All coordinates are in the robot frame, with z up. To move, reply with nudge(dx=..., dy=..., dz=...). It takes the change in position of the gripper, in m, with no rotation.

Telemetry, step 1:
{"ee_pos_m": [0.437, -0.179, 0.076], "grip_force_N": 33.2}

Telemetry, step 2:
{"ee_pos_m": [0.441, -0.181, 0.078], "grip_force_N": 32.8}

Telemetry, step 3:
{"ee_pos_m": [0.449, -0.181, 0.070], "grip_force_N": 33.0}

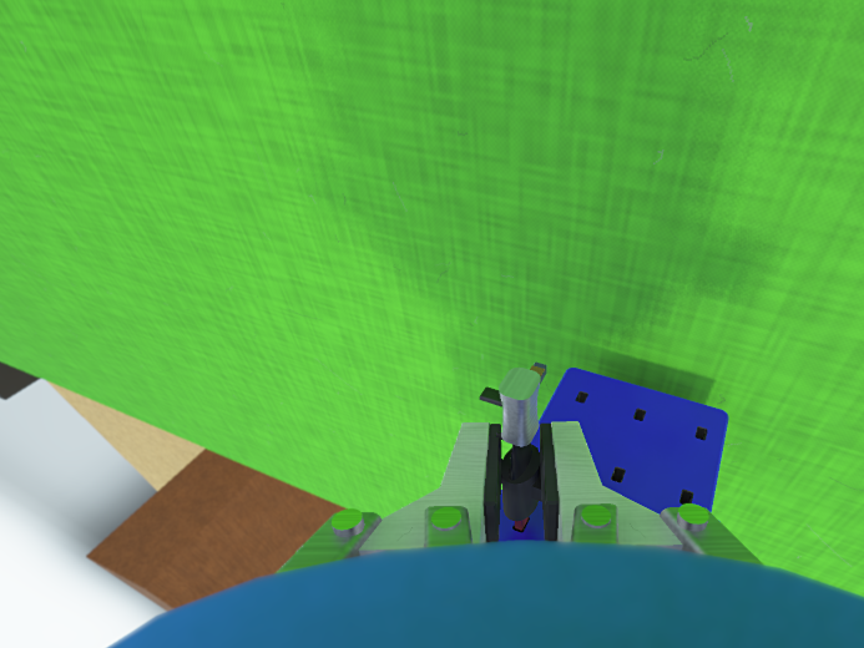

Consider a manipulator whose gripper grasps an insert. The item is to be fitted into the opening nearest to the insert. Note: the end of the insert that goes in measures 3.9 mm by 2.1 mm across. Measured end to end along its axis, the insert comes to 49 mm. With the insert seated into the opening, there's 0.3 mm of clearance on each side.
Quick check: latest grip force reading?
33.0 N
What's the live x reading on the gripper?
0.449 m
